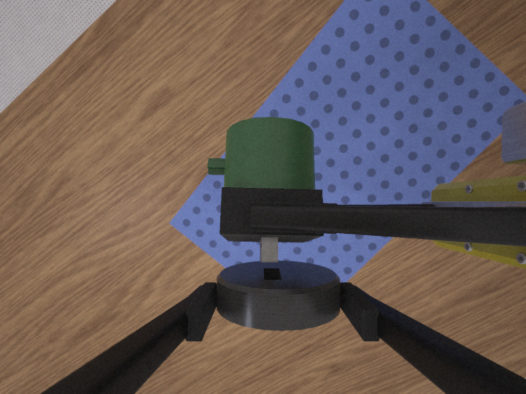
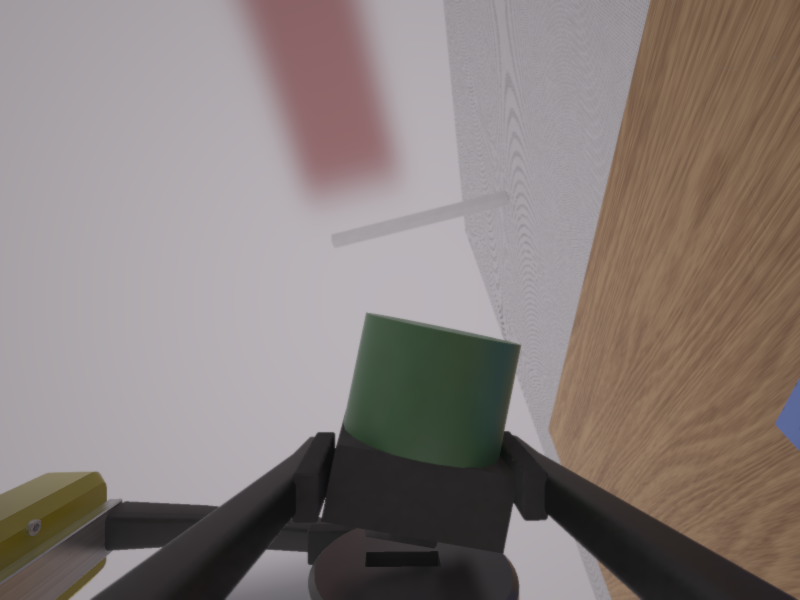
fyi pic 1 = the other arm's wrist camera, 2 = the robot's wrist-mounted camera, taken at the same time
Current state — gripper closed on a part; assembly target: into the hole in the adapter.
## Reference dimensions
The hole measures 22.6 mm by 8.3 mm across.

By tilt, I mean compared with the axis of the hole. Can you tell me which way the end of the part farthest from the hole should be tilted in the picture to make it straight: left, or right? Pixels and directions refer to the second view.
Left
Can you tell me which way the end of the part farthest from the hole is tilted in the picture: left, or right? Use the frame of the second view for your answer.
Right
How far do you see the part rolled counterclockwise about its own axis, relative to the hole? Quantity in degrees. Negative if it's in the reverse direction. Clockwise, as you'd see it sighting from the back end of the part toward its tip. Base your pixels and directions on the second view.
2
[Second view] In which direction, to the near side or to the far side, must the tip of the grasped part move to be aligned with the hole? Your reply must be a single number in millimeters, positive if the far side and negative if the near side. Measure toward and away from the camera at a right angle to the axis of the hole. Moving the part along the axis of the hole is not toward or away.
-2
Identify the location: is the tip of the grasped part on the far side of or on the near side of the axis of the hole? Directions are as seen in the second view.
Far side
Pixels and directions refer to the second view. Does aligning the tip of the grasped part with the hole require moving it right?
Yes
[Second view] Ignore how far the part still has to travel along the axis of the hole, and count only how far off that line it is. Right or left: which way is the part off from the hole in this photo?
It's off to the left.
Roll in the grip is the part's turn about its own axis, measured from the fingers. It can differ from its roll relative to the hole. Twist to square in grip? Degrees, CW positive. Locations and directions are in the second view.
+2°
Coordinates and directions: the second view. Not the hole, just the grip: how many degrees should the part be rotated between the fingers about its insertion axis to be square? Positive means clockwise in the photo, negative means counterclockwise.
2°
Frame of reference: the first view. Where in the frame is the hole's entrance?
[272, 273]
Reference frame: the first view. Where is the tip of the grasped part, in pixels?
[268, 262]
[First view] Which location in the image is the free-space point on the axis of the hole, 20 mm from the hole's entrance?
[272, 233]
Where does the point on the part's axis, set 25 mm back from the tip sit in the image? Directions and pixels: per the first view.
[268, 212]
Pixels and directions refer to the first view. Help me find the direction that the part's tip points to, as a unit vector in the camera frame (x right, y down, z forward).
[-0.01, 0.98, -0.22]
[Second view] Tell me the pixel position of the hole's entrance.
[402, 558]
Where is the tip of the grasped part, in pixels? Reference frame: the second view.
[399, 536]
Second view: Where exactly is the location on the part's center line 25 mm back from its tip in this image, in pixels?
[415, 456]
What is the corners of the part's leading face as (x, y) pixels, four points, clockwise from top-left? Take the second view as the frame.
[366, 524], [431, 535], [434, 548], [366, 536]
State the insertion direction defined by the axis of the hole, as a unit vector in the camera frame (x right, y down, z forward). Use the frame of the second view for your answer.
[0.00, 1.00, -0.03]
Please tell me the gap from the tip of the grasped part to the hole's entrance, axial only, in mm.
6
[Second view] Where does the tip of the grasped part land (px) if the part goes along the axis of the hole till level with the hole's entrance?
[399, 555]
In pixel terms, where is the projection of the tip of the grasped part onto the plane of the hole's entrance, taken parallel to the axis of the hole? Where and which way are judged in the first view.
[268, 274]
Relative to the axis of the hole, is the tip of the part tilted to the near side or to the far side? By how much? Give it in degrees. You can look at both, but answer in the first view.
12° to the near side
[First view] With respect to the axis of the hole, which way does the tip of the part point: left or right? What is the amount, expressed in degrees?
1° left
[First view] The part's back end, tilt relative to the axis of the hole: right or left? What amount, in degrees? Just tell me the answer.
1° right
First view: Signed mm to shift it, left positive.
-2 mm
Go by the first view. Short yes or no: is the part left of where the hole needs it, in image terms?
Yes
